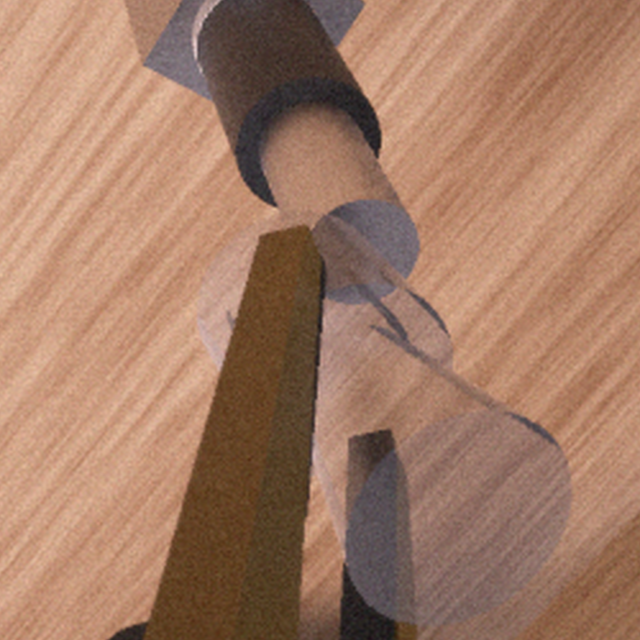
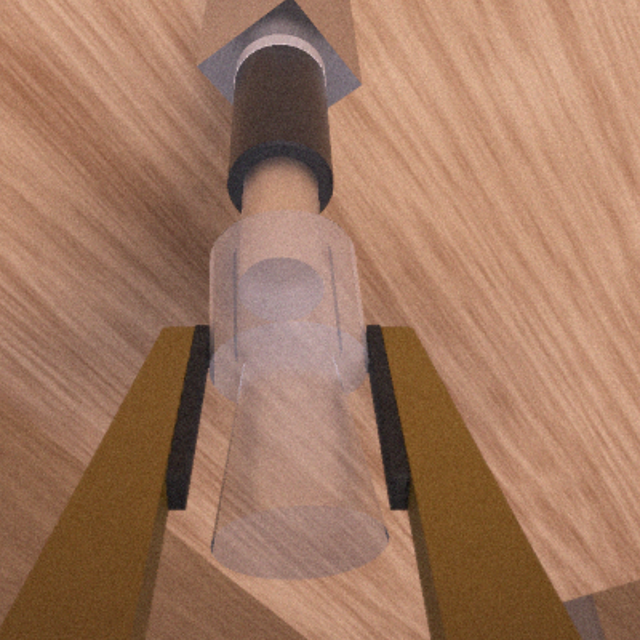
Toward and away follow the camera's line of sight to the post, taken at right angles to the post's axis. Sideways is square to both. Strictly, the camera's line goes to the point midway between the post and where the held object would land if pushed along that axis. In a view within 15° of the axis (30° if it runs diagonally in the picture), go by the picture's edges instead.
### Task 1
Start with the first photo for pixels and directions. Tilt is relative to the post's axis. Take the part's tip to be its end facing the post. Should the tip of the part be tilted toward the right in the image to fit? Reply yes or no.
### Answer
yes
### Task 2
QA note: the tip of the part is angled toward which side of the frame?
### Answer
Left
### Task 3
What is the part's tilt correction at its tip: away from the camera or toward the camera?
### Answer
The tip needs 2.1° toward the camera.
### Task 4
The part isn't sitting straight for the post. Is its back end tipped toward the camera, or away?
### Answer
Toward
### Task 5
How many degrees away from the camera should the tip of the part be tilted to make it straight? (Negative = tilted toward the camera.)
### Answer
-2.1°
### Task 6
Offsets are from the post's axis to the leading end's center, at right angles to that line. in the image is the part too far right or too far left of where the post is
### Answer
too far left
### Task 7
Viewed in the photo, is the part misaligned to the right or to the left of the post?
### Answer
Left
